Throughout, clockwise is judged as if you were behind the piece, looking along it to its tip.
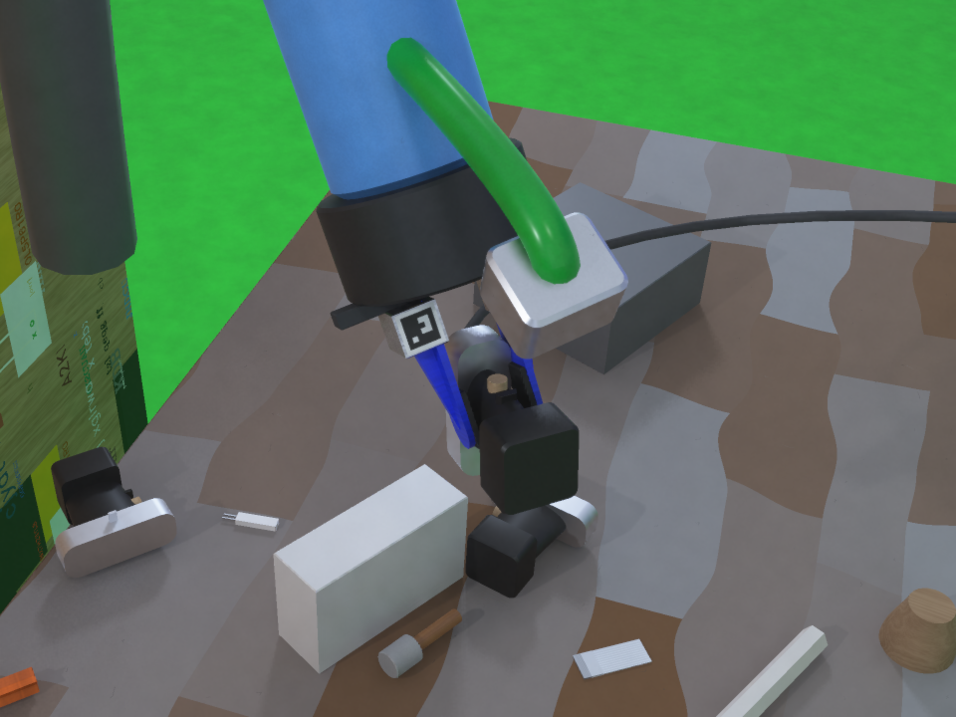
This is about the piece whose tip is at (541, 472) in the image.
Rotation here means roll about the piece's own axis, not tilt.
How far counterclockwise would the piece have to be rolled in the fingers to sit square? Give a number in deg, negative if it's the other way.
-11
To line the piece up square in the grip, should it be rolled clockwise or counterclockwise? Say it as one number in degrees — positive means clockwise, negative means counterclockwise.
11
